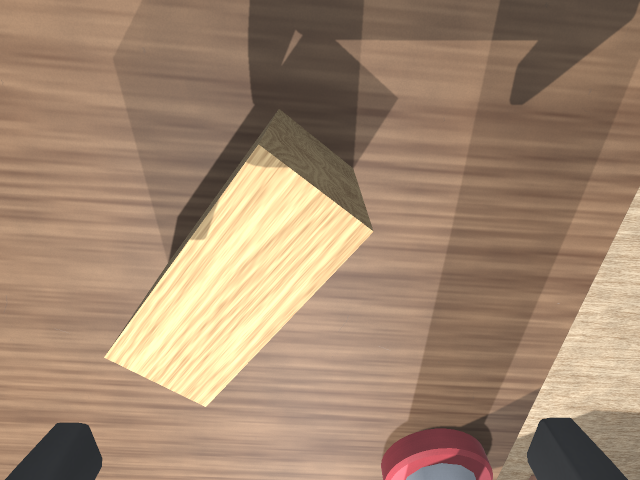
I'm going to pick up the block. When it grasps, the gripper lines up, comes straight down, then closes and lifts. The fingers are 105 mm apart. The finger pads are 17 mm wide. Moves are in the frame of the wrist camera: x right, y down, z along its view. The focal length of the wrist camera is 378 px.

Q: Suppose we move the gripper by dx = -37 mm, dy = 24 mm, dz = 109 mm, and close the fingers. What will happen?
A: It slips out as the fingers close.
